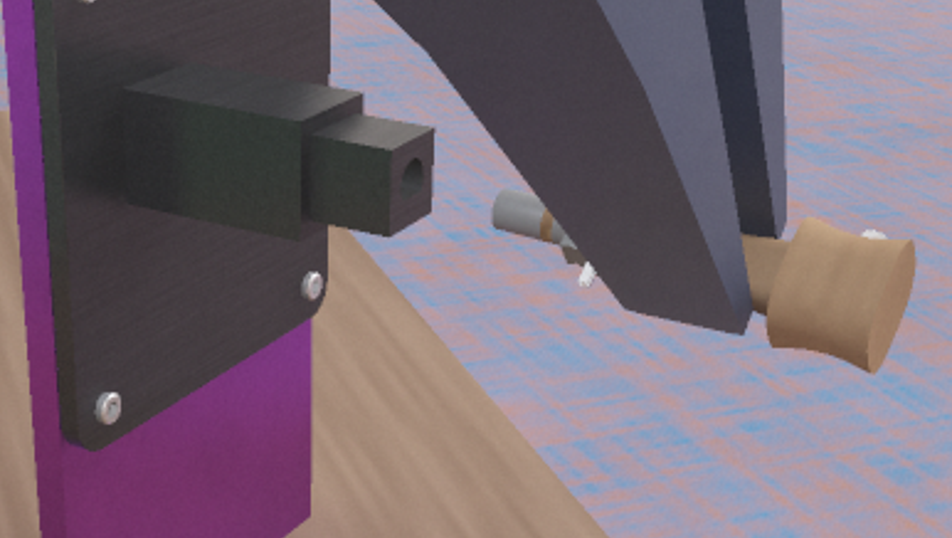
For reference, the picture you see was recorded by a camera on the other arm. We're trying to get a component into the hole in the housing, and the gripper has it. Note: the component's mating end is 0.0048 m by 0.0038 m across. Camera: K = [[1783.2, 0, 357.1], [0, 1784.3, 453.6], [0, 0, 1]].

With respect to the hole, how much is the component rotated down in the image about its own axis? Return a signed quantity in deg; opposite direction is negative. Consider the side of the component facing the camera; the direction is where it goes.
+41
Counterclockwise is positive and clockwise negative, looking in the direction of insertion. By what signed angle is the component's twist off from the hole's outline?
+41°
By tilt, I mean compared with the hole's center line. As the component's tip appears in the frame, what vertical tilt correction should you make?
Tip tilted down
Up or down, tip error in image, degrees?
Up 3°
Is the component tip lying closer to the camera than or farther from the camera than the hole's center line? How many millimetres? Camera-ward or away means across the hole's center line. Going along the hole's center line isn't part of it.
5.2 mm farther
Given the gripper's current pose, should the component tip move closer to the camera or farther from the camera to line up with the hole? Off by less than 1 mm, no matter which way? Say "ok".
closer
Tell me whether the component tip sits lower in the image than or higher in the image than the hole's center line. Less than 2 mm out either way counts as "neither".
neither
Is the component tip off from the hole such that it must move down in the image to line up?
no
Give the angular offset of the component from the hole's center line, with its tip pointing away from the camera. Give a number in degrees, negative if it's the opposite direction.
+1
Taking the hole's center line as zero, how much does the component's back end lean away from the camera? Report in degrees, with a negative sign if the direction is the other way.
-1
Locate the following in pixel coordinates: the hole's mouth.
(412, 182)
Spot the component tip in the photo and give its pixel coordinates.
(500, 208)
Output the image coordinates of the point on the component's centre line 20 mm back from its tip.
(661, 249)
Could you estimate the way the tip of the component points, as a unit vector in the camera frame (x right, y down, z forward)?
[-0.85, -0.29, 0.45]
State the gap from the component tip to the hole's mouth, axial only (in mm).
9.2
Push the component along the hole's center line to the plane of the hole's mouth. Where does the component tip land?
(429, 194)
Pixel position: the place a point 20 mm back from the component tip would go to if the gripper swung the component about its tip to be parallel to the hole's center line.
(665, 241)
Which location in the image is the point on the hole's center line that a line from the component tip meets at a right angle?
(484, 196)
